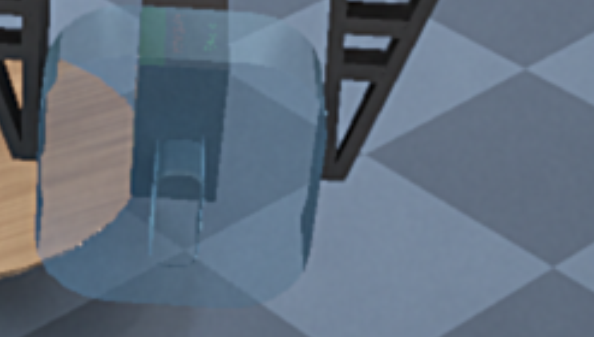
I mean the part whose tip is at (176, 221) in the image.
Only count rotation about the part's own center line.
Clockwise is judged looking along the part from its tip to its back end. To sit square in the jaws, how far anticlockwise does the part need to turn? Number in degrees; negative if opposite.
+3
